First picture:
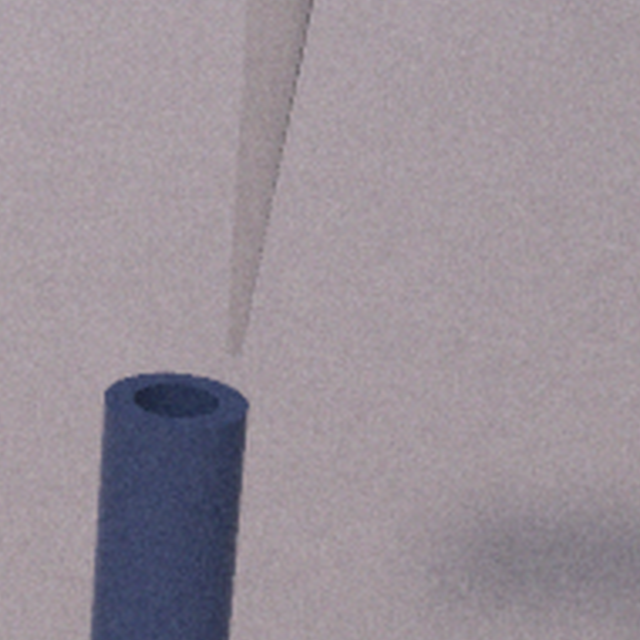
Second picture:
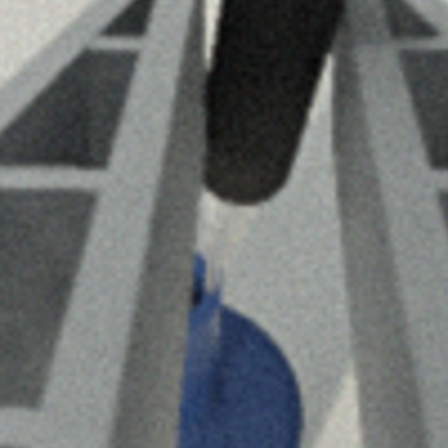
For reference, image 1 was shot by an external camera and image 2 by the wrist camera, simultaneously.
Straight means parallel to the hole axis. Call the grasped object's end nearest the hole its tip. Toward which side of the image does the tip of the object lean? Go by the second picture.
Left

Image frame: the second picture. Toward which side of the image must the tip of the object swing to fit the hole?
Right

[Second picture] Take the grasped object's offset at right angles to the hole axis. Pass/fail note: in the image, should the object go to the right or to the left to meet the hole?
To the left

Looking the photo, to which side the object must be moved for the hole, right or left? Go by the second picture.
Left

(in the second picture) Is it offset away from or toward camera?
Toward

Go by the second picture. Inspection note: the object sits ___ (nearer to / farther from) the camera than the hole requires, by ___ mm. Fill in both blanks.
Nearer to, 1.7 mm

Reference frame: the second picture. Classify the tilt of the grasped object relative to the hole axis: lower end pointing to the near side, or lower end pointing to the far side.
far side

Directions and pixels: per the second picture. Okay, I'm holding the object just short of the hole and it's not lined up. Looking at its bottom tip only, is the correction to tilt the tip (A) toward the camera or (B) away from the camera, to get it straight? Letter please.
A

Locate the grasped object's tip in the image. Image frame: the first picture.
(233, 352)

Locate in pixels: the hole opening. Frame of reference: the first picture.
(176, 400)

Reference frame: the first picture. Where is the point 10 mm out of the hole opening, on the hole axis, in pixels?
(185, 272)

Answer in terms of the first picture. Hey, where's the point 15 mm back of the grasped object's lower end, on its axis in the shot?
(258, 161)

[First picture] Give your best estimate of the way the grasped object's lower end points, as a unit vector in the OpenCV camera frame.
[-0.13, 0.83, 0.55]

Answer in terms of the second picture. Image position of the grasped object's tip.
(210, 289)

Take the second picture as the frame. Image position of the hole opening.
(175, 289)

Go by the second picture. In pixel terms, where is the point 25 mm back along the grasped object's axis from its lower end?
(230, 209)

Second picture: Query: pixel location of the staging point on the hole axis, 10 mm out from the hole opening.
(176, 254)

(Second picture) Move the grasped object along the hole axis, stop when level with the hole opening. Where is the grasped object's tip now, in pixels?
(209, 305)

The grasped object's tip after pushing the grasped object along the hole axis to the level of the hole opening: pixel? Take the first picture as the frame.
(228, 413)
